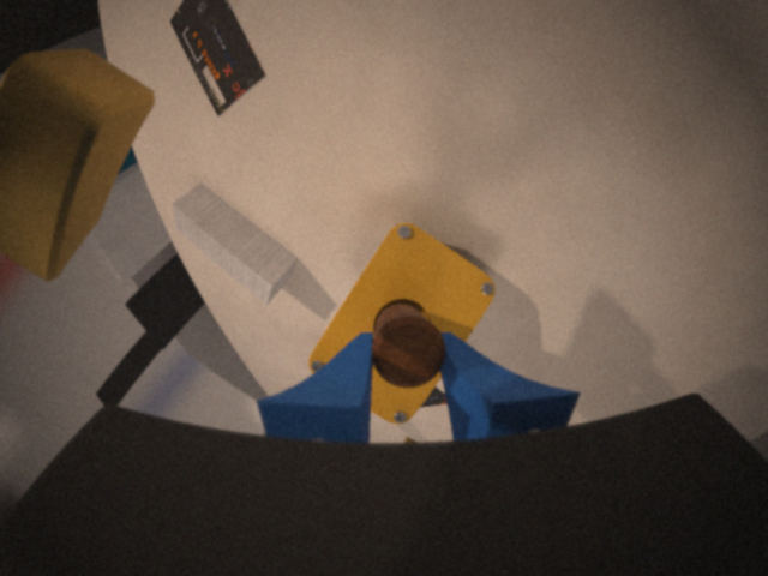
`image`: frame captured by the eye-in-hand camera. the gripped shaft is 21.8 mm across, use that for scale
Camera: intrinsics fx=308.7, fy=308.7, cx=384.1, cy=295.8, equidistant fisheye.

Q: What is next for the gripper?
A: It's lined up and straight, so slide it straight in.
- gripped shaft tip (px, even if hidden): (400, 328)
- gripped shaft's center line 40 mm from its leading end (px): (407, 347)
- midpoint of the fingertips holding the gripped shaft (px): (405, 345)
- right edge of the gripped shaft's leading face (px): (420, 328)
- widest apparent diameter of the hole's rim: 59 px
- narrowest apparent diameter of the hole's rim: 57 px
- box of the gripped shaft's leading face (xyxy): [380, 308, 420, 348]
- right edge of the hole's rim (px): (431, 327)
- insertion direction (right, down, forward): [0.00, -0.05, 1.00]
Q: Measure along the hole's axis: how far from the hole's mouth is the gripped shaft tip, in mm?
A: Hard to tell when looking along the axis: probably 0 to 3 mm. A side view would settle it.
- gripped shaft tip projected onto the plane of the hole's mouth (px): (400, 328)
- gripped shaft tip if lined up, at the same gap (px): (402, 328)
